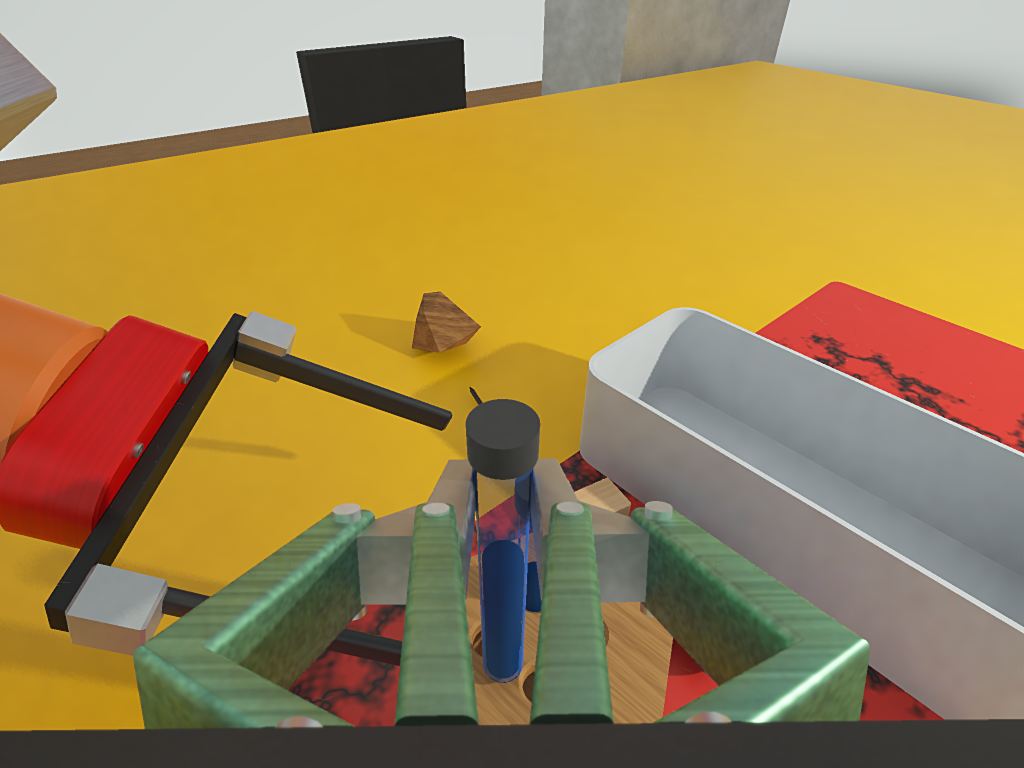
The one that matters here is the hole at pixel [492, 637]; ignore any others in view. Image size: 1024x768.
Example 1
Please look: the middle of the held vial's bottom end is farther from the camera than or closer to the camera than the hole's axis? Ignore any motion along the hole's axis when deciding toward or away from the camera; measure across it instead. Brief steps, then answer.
Tip at (503, 663), hole at (492, 637)
Gap along the axis ≈ 2.3 mm
Pushed straight in, it lands at (503, 667)
Its miss has a component of 30.3 px closer to the camera
Scale that way ≈ 3.02 px/mm
Offset = 30.3 / 3.02 = 10.0 mm
Answer: Closer
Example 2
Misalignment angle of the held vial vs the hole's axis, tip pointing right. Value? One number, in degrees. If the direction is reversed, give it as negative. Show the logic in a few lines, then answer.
Tip at (503, 663)
50 mm back along its center line: (503, 572)
If it were straight, that would be at (502, 572)
The difference has a component of 0.7 px right
At about 3.83 px/mm, that's 0.7 / 3.83 = 0.2 mm
Its back end leans asin(0.2 / 50) = 0° that way
Answer: 0
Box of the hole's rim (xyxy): [472, 618, 512, 657]
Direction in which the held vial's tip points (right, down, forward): [-0.01, 0.78, 0.63]
